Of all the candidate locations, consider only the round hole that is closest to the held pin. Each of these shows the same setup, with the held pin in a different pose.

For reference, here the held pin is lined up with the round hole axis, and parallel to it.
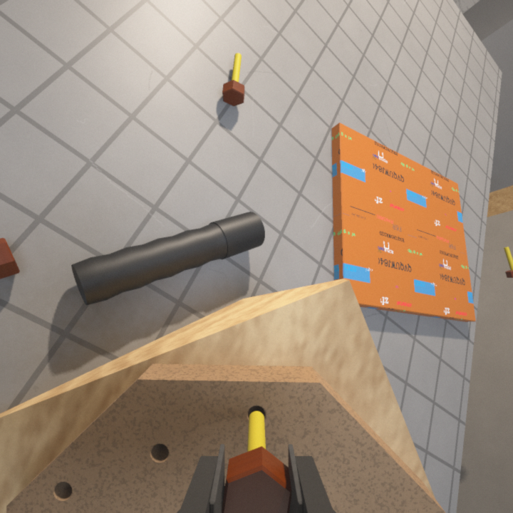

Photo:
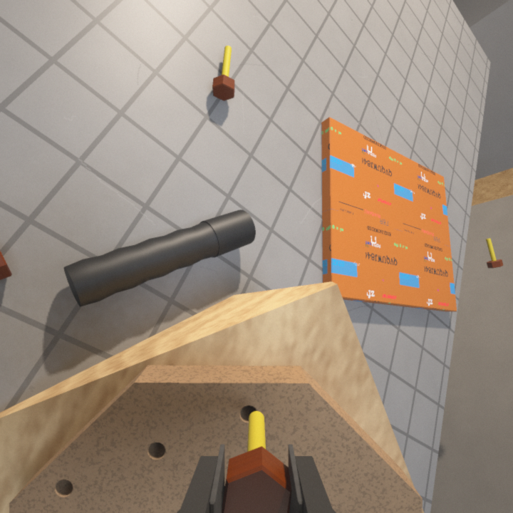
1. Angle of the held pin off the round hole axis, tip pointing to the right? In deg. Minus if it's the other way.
1.8

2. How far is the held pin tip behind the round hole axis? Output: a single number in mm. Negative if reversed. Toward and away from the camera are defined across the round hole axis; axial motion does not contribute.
-2.6
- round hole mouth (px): (248,414)
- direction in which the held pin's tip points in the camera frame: [0.00, 0.00, 1.00]

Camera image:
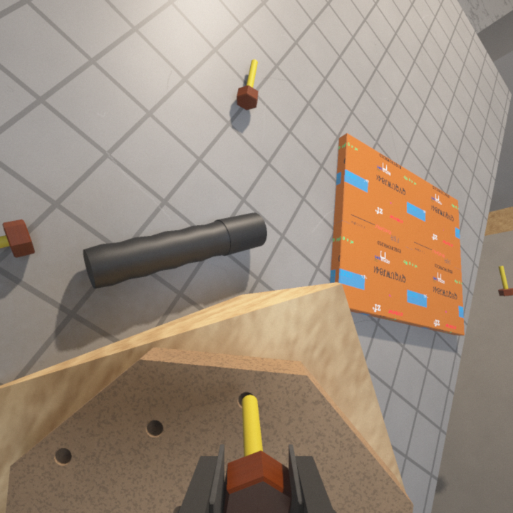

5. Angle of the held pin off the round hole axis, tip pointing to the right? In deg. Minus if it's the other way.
-4.5

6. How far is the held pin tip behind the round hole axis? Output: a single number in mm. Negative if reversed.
-4.3
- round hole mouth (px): (246,400)
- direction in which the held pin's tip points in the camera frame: [-0.07, -0.20, 0.98]

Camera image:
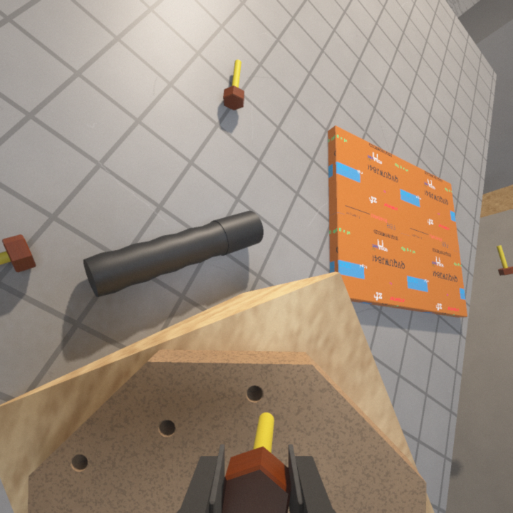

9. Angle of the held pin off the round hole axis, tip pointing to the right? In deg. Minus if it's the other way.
5.6

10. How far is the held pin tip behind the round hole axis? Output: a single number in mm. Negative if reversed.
2.3
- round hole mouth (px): (254,393)
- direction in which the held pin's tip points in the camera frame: [0.10, 0.01, 1.00]

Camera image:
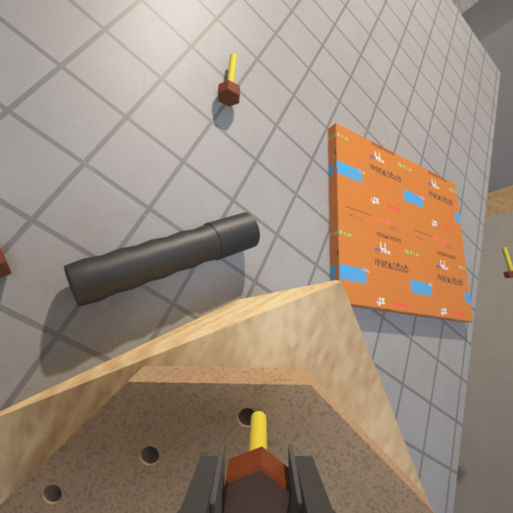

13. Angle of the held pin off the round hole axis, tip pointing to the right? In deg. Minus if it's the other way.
1.2

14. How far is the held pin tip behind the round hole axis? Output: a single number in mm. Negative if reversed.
-0.5
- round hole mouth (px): (247,417)
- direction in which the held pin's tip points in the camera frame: [0.02, 0.00, 1.00]

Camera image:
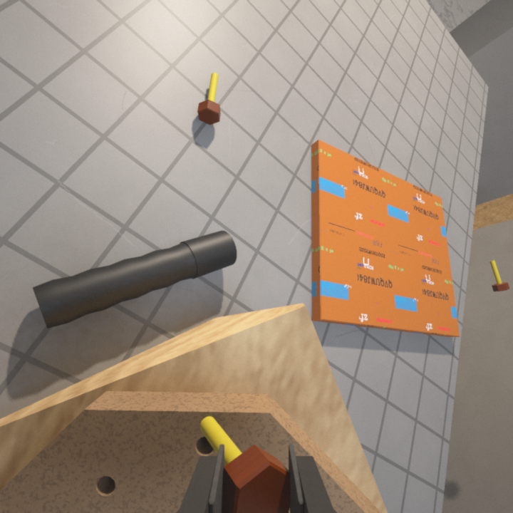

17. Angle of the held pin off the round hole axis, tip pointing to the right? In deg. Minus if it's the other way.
-26.8

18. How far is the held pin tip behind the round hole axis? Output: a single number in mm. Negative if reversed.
-7.7
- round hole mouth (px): (205,446)
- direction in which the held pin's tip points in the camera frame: [-0.47, 0.01, 0.88]

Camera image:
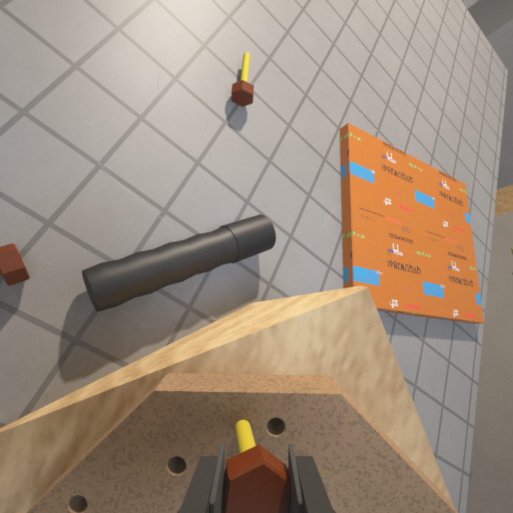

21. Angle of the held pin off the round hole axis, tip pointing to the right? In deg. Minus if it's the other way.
-7.8

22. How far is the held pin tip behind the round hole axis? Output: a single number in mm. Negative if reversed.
-0.2
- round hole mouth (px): (275,427)
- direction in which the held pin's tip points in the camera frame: [-0.13, 0.09, 0.99]

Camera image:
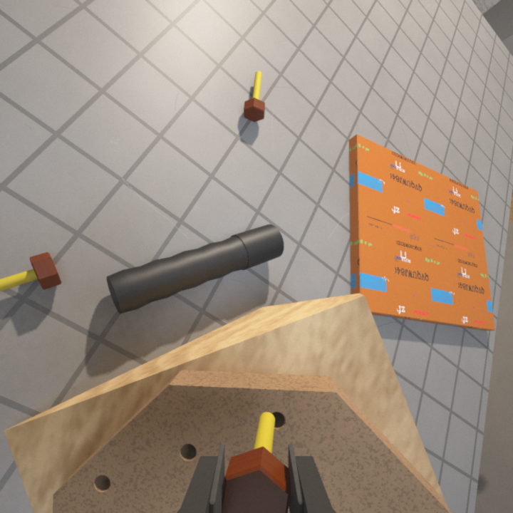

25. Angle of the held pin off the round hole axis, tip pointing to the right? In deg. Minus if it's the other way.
3.2

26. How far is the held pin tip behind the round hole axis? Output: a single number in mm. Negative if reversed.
-5.3
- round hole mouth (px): (276,420)
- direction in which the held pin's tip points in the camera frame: [0.11, 0.01, 0.99]
